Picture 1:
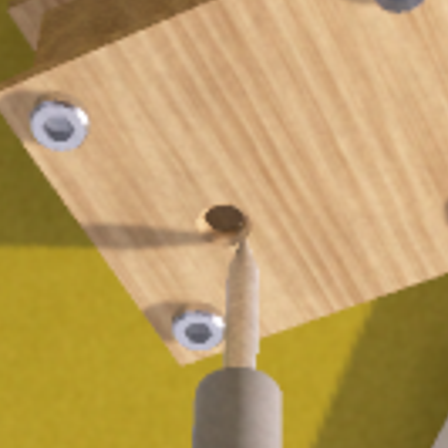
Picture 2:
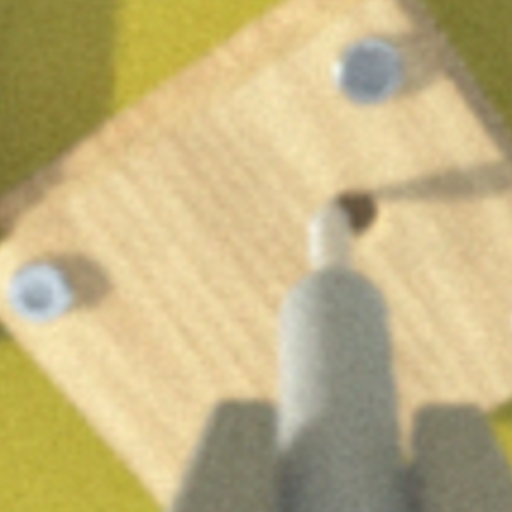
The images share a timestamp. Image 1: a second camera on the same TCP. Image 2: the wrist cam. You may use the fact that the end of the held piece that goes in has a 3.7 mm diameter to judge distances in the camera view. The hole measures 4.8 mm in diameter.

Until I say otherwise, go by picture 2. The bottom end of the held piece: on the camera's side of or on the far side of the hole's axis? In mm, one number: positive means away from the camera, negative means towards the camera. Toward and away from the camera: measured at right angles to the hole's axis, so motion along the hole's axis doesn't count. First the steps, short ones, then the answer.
Picture 2: tip at [329, 202], hole at [355, 217]
Picture 1: tip at [244, 240], hole at [224, 225]
Let g be the gap along the axis, d the offset away from picture 2's camera, and s the offset to the right in picture 2
s ≈ -2.4 mm
In picture 2 it looks -1.6 mm out along the axis: 0.39 g + 0.92 d + 0.02 s = -1.6
In picture 1 it looks 1.6 mm out along the axis: 0.62 g - 0.78 d - 0.02 s = 1.6
Solving: g = 0.2 mm, d = -1.8 mm
Final answer: -1.8

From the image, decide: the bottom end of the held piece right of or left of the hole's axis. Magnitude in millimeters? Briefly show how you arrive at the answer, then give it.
Tip at [329, 202], hole at [355, 217]
Gap along the axis ≈ 0.2 mm
Pushed straight in, it lands at [329, 201]
Its miss has a component of 25.1 px left
Scale that way ≈ 10.26 px/mm
Offset = 25.1 / 10.26 = 2.4 mm
Final answer: left, 2.4 mm

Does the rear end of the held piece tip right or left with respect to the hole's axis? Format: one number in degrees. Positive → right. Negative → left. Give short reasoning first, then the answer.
Tip at [329, 202]
50 mm back along its center line: [341, 458]
If it were straight, that would be at [342, 461]
The difference has a component of 0.8 px left
At about 13.58 px/mm, that's 0.8 / 13.58 = 0.1 mm
Its rear end leans asin(0.1 / 50) = 0° that way
Final answer: 0

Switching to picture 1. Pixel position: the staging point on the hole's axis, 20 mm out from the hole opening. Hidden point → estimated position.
[218, 343]

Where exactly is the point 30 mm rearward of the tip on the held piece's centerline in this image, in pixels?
[237, 425]

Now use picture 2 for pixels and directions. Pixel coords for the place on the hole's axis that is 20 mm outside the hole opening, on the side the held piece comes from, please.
[362, 305]

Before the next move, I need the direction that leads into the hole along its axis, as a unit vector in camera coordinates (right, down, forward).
[0.01, -0.49, 0.87]

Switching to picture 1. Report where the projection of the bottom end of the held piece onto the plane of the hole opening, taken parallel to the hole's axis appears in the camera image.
[244, 239]
